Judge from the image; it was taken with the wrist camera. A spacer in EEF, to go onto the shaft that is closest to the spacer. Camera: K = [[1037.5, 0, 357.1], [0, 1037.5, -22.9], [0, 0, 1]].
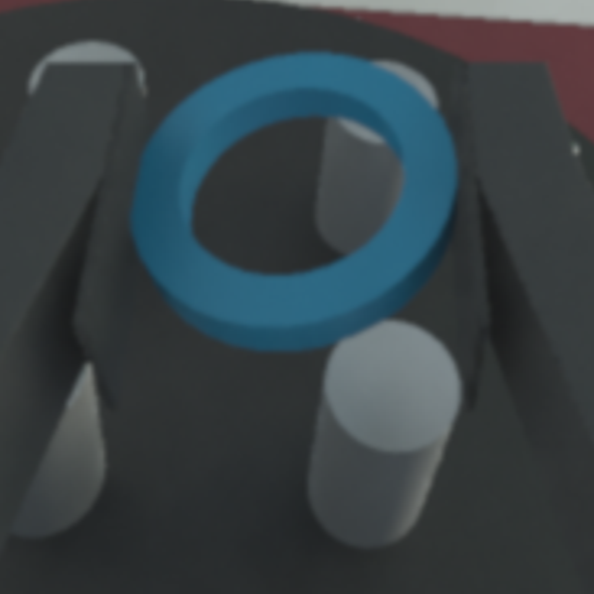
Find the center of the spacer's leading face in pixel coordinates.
[299, 202]
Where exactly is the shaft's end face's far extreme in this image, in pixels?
[401, 322]
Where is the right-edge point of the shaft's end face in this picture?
[459, 397]
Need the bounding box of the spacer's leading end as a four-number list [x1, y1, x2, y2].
[142, 81, 458, 352]
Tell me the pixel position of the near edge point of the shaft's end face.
[383, 450]
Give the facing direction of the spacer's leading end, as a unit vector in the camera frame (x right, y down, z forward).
[0.12, 0.73, 0.68]
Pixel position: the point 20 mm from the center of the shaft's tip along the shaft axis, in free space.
[412, 309]
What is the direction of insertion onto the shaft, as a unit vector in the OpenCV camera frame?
[-0.10, 0.73, 0.68]
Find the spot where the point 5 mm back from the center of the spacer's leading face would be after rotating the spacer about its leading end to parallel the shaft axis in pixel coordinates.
[302, 176]
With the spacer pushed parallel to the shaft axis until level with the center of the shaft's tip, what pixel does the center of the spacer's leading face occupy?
[282, 357]
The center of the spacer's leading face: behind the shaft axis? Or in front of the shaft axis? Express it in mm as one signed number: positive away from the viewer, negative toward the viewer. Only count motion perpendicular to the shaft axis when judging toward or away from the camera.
+0.5
